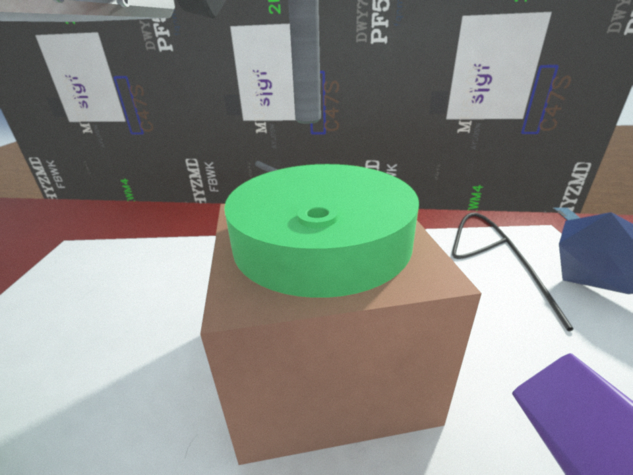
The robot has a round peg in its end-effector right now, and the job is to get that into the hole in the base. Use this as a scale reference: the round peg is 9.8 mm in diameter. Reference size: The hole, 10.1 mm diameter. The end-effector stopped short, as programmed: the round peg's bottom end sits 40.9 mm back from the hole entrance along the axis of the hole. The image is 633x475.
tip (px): [308, 121]
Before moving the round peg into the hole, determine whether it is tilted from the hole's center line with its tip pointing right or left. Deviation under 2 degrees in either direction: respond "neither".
neither
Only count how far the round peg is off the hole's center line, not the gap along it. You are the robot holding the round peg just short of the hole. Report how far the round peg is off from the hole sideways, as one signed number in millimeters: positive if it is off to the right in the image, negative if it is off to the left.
-2.5 mm
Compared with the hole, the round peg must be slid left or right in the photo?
Right
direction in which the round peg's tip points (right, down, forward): [0.03, 0.86, 0.51]
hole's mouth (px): [317, 212]
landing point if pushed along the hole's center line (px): [312, 215]
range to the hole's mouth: 15.6 cm
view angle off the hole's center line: 63 degrees
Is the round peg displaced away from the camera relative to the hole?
No
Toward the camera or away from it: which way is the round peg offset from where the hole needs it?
Toward
